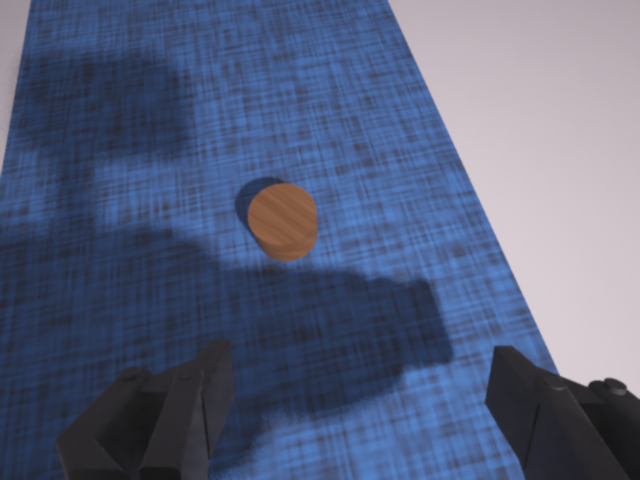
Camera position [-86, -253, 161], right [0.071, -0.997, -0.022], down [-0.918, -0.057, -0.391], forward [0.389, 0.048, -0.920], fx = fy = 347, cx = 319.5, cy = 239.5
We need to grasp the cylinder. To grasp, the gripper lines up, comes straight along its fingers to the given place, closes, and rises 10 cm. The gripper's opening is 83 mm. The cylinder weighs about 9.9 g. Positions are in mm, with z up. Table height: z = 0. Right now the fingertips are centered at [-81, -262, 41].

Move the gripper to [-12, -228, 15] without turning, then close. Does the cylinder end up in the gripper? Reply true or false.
true
